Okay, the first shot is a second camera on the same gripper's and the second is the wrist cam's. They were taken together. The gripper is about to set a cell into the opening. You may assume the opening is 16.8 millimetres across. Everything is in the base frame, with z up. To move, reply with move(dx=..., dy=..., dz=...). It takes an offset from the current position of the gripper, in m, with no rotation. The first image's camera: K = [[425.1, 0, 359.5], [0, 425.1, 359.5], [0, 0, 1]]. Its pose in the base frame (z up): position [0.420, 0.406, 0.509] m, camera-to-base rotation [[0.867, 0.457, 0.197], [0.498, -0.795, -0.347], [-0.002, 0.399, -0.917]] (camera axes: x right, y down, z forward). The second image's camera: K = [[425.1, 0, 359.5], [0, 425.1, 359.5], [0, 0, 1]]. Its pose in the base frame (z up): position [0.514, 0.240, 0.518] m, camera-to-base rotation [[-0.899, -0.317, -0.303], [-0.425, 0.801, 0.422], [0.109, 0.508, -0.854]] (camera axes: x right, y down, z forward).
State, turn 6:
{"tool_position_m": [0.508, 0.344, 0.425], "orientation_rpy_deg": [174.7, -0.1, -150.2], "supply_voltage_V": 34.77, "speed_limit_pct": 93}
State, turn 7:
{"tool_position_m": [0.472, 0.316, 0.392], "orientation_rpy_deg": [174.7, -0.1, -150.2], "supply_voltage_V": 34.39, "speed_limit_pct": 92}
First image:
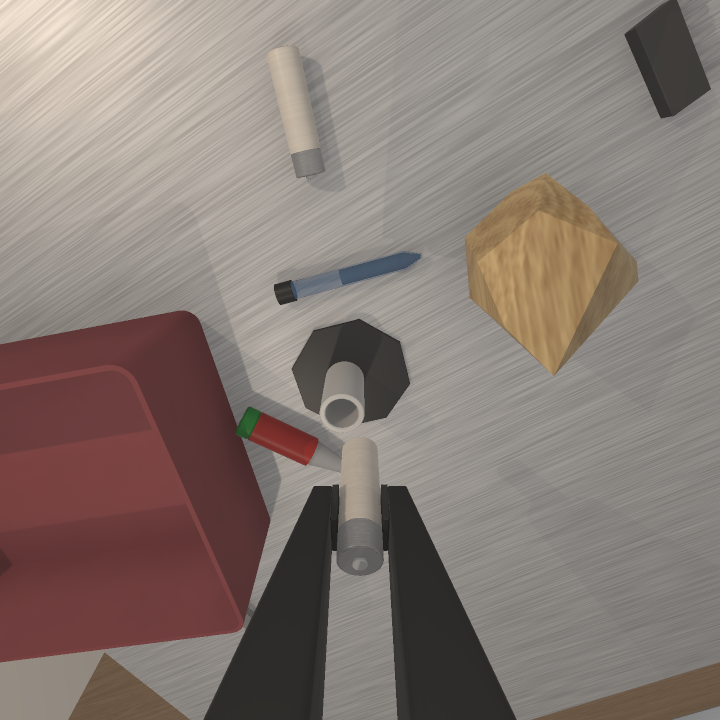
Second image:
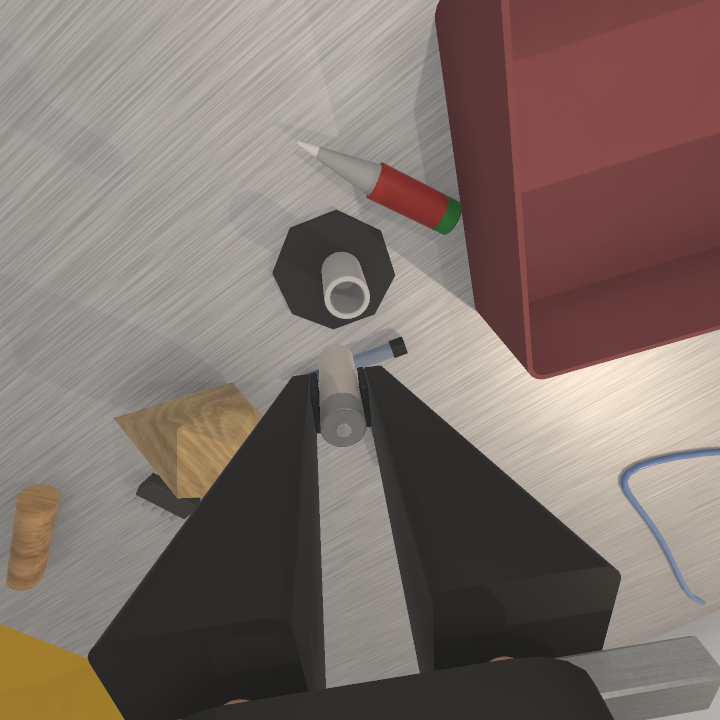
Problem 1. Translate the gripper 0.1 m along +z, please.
move(dx=0.000, dy=0.000, dz=0.100)
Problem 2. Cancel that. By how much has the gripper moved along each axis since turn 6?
[-0.036, -0.028, -0.033]
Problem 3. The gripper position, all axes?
[0.472, 0.316, 0.392]
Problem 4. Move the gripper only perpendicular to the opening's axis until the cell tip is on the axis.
move(dx=-0.004, dy=-0.012, dz=0.000)
